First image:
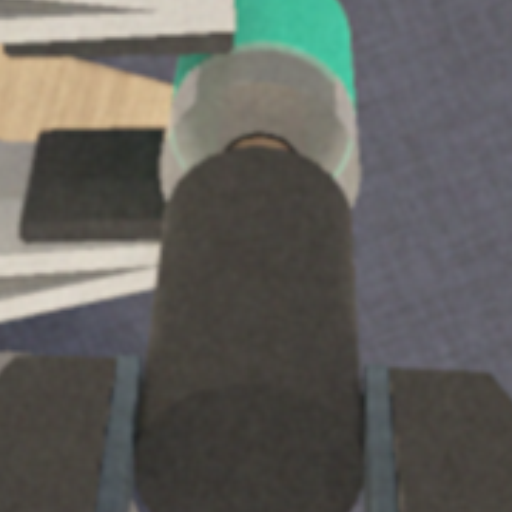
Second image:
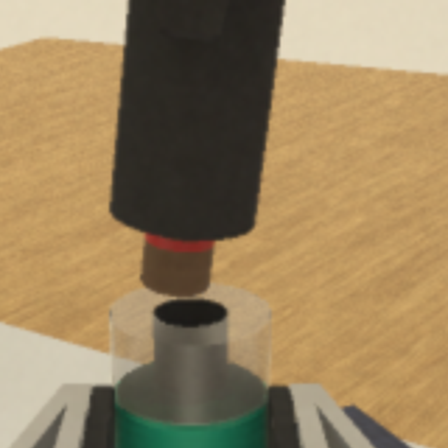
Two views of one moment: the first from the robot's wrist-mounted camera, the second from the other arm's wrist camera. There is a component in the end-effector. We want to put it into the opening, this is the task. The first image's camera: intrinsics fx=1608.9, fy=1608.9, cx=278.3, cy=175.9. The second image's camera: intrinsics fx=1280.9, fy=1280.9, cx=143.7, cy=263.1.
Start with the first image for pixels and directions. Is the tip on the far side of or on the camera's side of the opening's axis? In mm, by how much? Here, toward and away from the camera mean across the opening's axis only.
camera's side, 1.3 mm
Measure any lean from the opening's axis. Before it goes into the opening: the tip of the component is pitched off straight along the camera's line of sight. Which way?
Toward the lens
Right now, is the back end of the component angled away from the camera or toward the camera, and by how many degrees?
Away from the camera, 6 degrees
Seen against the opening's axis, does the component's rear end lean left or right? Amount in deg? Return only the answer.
0°
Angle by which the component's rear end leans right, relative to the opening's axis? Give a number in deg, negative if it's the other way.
0
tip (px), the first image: (260,173)
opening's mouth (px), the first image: (260,174)
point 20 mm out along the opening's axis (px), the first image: (252,332)
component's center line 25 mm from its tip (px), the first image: (250,430)
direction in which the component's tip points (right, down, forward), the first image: [0.01, -0.54, 0.84]
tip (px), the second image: (174,284)
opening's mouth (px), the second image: (190,312)
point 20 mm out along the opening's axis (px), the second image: (189,73)
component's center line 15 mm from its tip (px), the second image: (194,106)
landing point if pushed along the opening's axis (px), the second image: (175,311)
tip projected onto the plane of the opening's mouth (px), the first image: (260,157)
